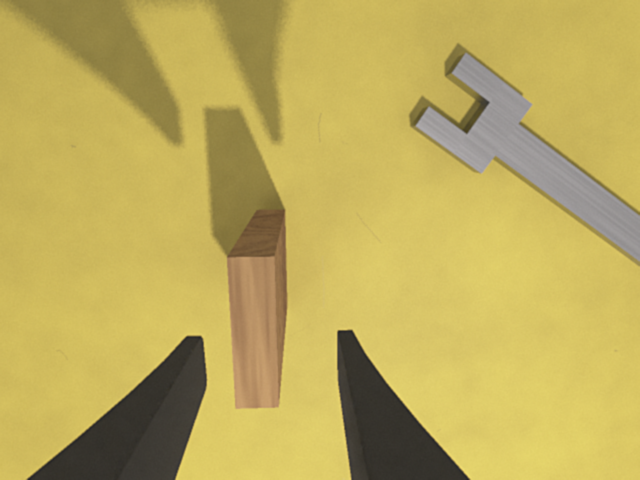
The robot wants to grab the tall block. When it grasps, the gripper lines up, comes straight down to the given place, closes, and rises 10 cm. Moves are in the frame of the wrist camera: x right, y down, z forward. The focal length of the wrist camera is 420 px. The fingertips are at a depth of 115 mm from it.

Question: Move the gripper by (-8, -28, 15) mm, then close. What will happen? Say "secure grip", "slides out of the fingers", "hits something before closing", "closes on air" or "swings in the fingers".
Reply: closes on air

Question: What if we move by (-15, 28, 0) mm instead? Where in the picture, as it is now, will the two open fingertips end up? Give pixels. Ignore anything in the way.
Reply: (151, 463) and (283, 457)

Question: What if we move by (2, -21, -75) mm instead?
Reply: (5, 361) and (385, 346)

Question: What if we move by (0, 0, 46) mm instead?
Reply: (238, 325) and (332, 322)

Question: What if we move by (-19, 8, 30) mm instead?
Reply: (173, 357) and (277, 353)
